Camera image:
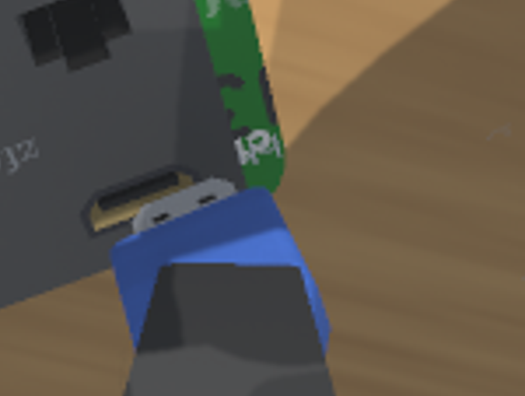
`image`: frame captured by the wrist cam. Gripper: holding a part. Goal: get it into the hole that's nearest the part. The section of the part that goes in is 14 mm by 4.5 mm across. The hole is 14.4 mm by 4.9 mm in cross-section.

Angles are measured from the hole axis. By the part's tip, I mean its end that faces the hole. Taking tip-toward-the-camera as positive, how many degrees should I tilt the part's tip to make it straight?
5 degrees
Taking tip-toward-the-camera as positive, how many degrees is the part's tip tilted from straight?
-5 degrees
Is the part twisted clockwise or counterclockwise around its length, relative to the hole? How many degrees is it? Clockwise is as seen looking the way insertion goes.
Counterclockwise, 3 degrees
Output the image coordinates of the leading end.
(182, 204)
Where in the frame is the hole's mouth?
(140, 198)
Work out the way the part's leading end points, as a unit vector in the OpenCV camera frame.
[-0.23, -0.62, 0.75]
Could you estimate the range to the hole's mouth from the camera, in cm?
14.8 cm
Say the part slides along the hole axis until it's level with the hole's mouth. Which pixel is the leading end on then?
(175, 185)
